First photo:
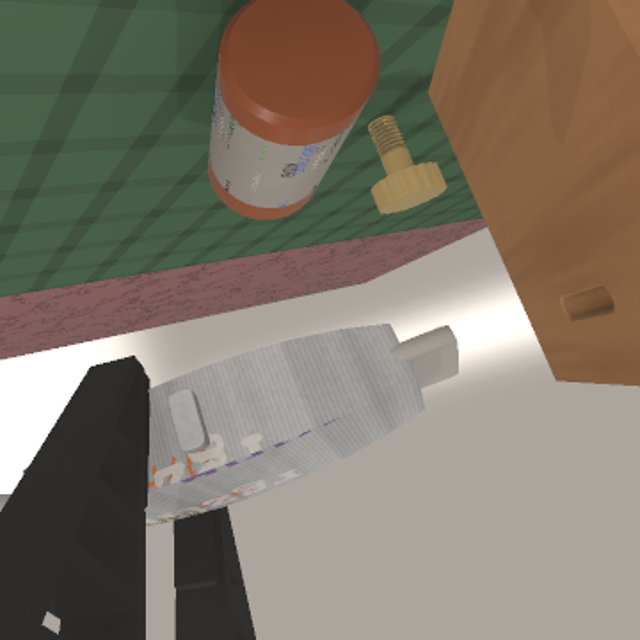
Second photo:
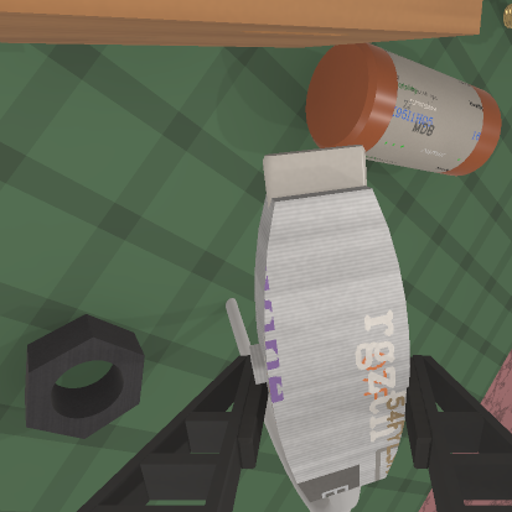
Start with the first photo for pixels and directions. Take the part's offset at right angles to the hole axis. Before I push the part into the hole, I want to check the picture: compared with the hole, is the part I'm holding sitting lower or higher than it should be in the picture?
lower
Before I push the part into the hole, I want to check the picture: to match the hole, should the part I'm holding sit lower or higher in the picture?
higher
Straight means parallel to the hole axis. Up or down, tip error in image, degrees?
Up 5°
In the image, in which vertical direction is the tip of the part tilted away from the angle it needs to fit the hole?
Up
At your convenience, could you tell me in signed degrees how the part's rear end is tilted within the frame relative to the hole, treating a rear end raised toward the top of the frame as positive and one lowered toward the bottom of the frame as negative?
-5°
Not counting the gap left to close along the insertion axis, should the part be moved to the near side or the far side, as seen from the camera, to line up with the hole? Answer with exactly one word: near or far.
near
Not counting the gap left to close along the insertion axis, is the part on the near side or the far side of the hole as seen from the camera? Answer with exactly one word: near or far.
far
